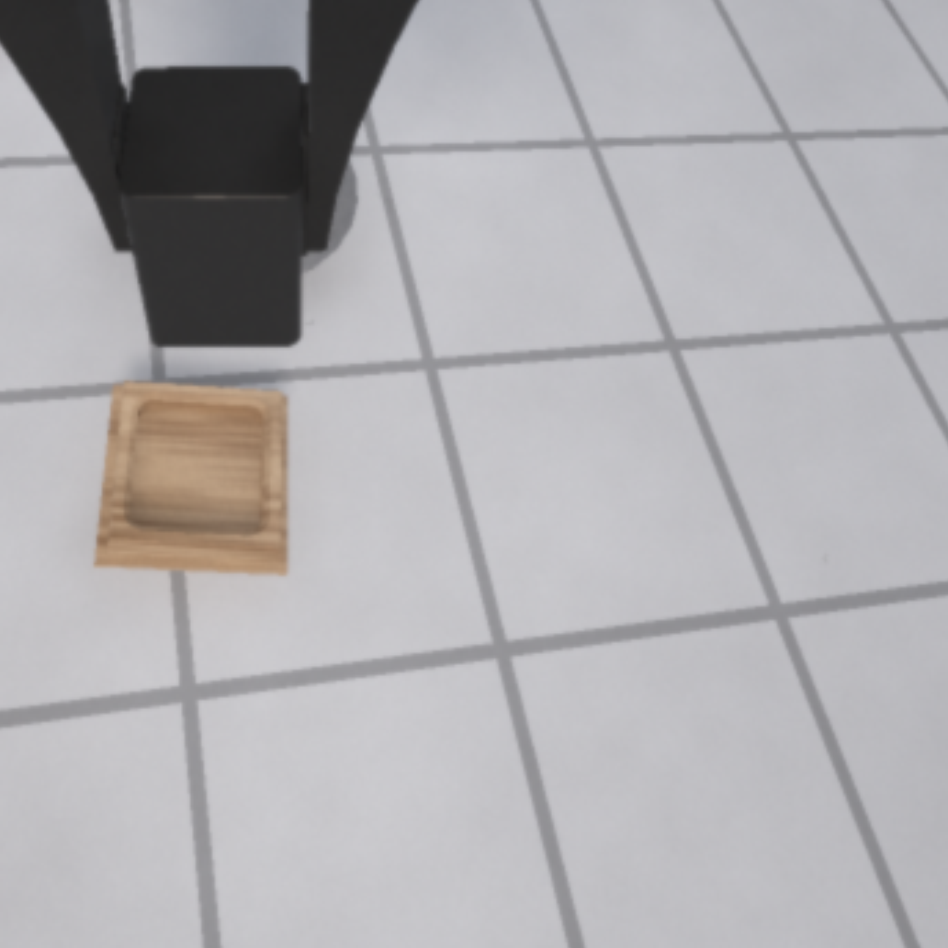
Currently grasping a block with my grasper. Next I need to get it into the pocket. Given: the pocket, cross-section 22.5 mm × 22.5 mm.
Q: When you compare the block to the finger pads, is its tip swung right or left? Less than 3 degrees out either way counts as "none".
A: none

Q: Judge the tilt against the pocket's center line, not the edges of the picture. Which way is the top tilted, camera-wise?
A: Away from the camera.

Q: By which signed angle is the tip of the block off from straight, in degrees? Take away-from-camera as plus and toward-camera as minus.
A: -2°

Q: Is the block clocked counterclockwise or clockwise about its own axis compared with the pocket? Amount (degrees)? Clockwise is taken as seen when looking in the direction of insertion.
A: 0 degrees

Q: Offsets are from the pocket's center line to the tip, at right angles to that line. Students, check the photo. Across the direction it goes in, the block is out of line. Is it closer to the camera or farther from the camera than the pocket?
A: Farther

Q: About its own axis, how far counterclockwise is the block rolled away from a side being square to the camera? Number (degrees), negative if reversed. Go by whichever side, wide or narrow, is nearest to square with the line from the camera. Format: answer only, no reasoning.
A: -6
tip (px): [227, 283]
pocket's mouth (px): [199, 461]
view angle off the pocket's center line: 21 degrees
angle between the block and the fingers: 0 degrees
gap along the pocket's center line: 43.1 mm
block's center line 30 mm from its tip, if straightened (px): [253, 159]
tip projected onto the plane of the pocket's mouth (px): [202, 406]
